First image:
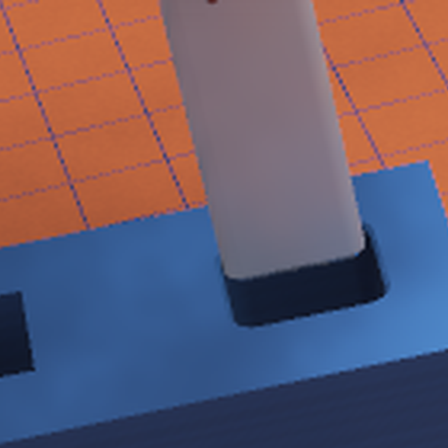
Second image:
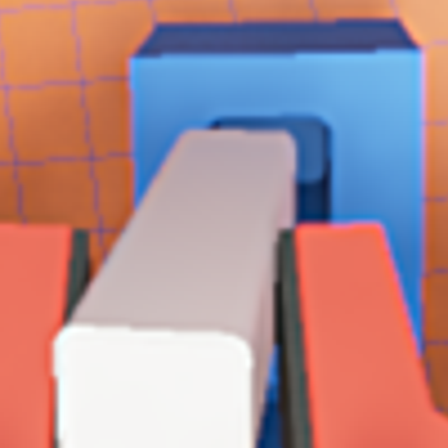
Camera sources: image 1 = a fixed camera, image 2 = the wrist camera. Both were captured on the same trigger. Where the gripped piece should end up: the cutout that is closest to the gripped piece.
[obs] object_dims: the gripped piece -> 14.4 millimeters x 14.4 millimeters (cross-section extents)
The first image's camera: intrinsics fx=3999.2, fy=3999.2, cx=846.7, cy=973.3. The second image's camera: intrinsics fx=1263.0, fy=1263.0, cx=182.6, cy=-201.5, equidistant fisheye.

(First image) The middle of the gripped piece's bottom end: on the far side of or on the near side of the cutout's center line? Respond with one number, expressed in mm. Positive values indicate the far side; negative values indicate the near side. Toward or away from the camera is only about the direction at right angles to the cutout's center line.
3.9
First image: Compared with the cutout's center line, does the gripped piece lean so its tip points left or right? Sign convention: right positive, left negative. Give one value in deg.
1.0
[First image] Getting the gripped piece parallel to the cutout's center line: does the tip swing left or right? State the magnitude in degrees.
1.0 deg left
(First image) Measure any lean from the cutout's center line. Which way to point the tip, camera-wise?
Away from the camera.
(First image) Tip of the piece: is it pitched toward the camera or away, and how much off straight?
Toward, 2.9°
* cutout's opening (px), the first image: (301, 273)
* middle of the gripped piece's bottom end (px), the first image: (290, 239)
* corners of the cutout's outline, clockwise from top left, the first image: (216, 250), (365, 219), (388, 296), (236, 328)
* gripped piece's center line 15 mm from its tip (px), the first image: (259, 106)
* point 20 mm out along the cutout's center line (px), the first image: (265, 98)
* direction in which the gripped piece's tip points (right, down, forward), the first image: [0.12, 0.77, 0.63]
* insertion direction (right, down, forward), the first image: [0.09, 0.74, 0.67]
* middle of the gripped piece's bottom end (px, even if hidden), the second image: (236, 185)
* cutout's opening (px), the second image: (268, 179)
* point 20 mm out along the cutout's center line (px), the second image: (265, 224)
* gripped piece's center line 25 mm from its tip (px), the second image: (213, 249)
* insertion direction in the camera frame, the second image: [0.08, 0.05, 1.00]
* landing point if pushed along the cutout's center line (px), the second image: (237, 181)
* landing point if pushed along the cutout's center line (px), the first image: (293, 254)
